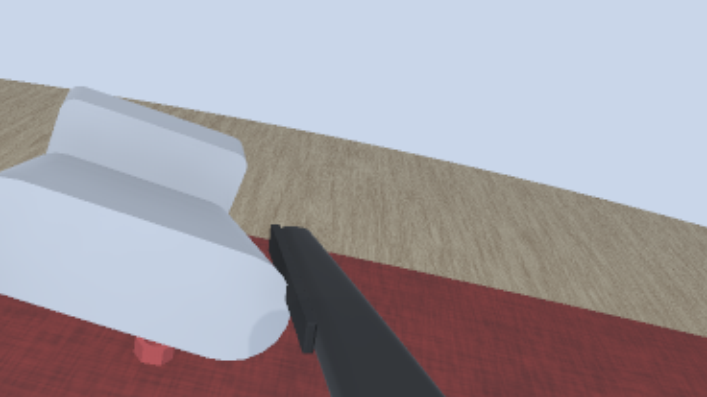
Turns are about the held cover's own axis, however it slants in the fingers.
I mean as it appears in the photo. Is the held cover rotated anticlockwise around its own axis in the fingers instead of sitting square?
No
